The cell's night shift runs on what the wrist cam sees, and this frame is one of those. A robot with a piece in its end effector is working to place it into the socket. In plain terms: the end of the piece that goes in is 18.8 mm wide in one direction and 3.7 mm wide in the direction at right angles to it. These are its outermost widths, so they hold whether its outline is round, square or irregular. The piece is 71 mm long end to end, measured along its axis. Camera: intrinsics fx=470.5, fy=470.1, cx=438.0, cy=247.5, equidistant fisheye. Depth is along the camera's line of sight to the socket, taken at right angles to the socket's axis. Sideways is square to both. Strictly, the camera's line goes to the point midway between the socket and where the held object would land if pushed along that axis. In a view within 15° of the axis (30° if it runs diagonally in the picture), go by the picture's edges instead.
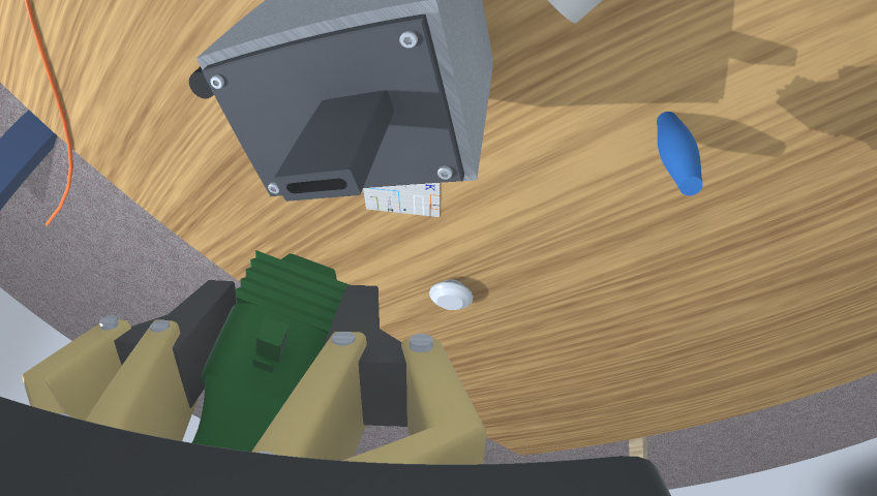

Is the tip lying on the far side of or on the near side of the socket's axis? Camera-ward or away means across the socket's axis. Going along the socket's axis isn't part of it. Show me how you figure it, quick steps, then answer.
Tip at (311, 263), socket at (315, 186)
Gap along the axis ≈ 12.1 mm
Pushed straight in, it lands at (324, 232)
Its miss has a component of 38.8 px to the far side
Scale that way ≈ 2.27 px/mm
Offset = 38.8 / 2.27 = 17.1 mm
So: Far side
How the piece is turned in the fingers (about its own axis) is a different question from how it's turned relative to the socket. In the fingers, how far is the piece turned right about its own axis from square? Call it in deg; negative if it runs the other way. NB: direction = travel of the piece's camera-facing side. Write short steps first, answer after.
Across its tip, its midline runs from (288, 255) to (335, 272)
Square in the fingers, that would run from (288, 260) to (335, 267)
So it's rolled about 18° right
So: 18
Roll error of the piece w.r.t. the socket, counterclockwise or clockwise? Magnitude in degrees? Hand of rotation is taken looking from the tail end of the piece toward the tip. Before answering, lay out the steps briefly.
Across its tip, its midline runs from (288, 255) to (335, 272)
Matched to the socket, that would run from (290, 263) to (333, 263)
So it's rolled about 31° clockwise
So: Clockwise, 31°
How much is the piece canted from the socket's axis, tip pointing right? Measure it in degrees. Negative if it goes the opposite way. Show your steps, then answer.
Tip at (311, 263)
50 mm back along its center line: (245, 425)
If it were straight, that would be at (250, 428)
The difference has a component of 5.0 px left
At about 4.28 px/mm, that's 5.0 / 4.28 = 1.2 mm
Its tail end leans asin(1.2 / 50) = 1° that way, so its tip points right
So: 1
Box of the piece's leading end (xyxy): [288, 252, 335, 275]
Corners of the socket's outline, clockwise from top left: (284, 183), (343, 177), (348, 188), (290, 194)
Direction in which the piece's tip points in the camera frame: [0.17, -0.73, 0.66]
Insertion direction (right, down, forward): [0.15, -0.75, 0.65]
